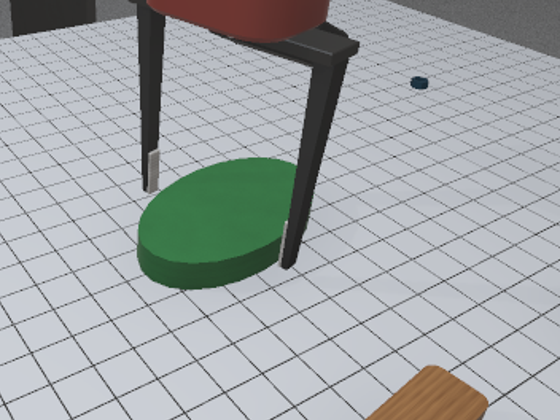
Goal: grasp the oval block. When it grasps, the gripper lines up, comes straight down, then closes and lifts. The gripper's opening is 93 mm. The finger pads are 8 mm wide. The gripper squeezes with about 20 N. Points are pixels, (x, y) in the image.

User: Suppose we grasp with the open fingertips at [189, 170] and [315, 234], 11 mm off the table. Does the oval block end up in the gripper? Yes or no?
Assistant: Yes
